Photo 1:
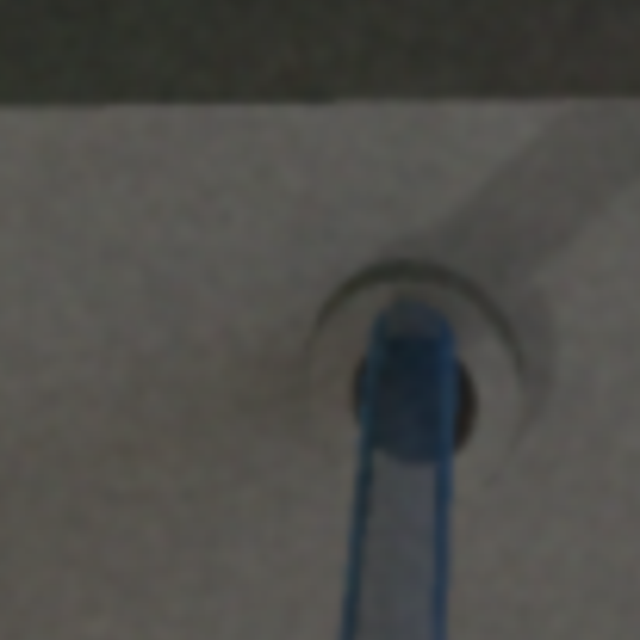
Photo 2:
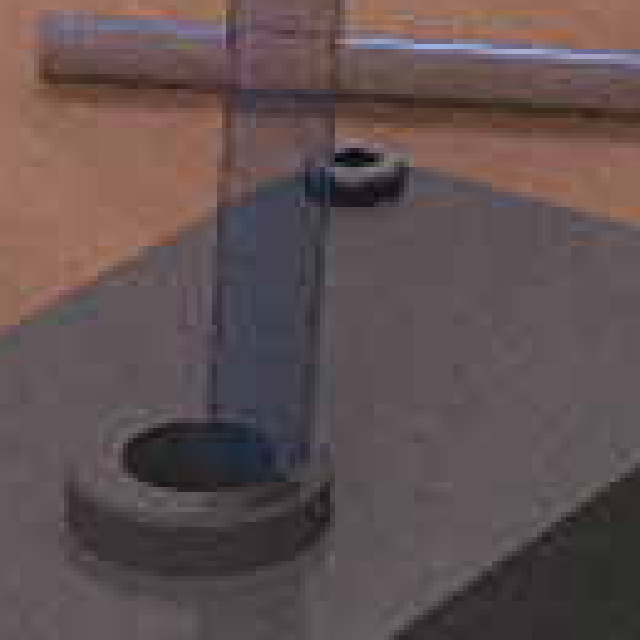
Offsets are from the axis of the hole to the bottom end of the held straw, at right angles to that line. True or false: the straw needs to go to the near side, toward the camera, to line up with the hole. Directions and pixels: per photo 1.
False
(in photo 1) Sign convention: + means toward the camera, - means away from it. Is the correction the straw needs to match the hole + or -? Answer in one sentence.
The correction is -.
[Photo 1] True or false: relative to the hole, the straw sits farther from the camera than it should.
False
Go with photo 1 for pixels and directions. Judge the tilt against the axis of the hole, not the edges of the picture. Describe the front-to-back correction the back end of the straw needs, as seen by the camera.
Leaning away from the camera
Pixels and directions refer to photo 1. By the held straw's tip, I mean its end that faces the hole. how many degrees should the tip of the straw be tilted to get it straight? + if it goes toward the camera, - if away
+3°
